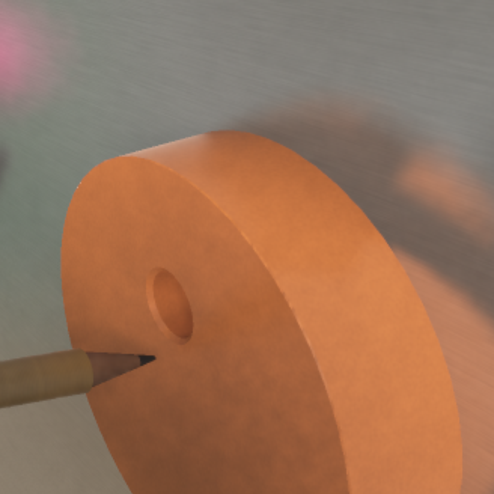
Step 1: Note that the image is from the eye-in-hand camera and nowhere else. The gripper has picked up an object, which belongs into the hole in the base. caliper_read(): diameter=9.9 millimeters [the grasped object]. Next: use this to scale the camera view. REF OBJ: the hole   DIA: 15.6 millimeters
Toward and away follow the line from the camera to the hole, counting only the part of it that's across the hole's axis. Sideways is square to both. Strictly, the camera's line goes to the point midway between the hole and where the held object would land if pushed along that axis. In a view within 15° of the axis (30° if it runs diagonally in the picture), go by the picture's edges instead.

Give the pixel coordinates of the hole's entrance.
(168, 305)
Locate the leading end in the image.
(154, 357)
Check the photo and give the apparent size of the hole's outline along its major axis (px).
71
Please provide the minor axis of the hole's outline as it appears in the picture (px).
34
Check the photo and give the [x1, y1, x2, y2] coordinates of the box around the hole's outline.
[148, 272, 189, 339]
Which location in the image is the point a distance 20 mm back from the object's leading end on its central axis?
(77, 371)
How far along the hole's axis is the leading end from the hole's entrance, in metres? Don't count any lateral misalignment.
0.003 m
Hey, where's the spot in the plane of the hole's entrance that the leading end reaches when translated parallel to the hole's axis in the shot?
(166, 353)
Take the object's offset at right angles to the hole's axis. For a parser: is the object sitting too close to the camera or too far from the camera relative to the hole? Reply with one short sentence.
It is too far from the camera.
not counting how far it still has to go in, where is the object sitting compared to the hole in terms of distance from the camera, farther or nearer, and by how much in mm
farther, 9 mm
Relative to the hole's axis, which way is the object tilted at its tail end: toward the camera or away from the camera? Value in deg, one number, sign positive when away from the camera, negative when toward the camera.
-5
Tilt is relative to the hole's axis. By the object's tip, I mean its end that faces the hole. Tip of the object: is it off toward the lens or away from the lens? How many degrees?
Away from the lens, 5°
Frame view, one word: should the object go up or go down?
up
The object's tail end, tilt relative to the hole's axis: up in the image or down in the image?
Up
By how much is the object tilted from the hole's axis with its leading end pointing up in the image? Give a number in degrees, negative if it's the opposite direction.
-8
